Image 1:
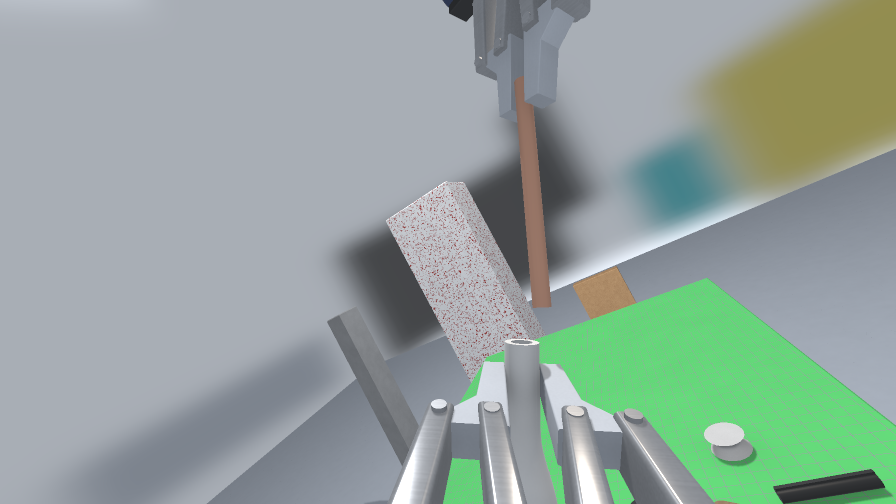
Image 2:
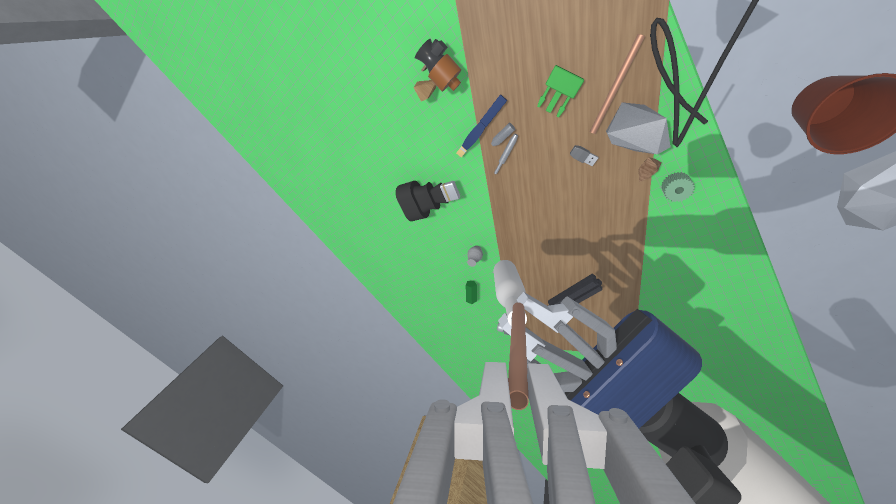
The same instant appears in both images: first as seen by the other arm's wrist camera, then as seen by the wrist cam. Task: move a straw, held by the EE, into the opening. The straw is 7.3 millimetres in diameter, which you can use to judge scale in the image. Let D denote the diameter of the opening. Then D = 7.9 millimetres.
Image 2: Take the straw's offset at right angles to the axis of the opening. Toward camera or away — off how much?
11.4 mm toward the camera.
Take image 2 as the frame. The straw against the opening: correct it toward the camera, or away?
away
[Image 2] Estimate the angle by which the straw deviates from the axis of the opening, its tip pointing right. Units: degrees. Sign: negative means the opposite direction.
5.3
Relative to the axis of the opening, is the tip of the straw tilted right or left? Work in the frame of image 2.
right
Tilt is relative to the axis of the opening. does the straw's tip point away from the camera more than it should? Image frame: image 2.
yes
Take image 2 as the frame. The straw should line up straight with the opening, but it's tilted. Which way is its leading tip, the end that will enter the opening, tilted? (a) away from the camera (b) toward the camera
a
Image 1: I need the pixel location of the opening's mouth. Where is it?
(521, 341)
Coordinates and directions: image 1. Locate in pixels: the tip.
(541, 307)
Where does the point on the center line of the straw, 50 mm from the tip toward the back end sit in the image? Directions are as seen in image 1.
(531, 186)
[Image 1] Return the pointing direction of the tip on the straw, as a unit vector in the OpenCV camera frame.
[0.04, 0.99, -0.16]
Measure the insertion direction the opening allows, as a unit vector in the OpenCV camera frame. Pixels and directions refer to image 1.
[-0.01, 1.00, -0.08]
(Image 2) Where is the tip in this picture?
(518, 307)
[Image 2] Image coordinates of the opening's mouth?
(517, 318)
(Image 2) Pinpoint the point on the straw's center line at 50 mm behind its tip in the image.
(518, 341)
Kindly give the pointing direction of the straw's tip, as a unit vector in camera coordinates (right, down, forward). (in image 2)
[0.20, -0.16, 0.97]
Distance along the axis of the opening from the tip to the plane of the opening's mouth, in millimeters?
12.2 mm
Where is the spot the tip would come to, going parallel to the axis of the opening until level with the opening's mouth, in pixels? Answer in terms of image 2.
(516, 301)
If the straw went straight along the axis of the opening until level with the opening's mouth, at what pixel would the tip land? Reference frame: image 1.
(542, 338)
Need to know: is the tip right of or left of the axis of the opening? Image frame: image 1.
right
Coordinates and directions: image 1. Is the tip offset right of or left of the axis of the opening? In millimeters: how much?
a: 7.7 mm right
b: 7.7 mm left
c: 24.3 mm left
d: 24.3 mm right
a
